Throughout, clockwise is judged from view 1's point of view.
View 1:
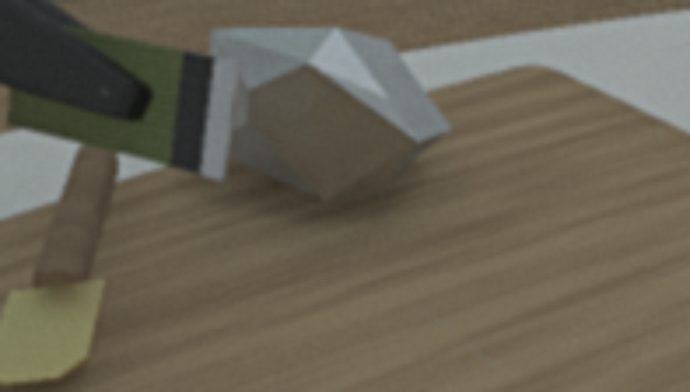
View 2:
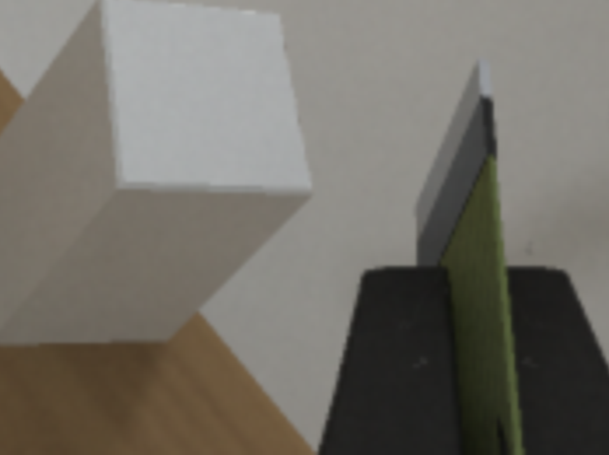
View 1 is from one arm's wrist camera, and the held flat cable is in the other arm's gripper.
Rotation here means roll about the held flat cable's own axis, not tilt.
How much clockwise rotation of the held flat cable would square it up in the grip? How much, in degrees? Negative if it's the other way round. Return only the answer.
15

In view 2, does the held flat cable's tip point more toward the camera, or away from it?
Away
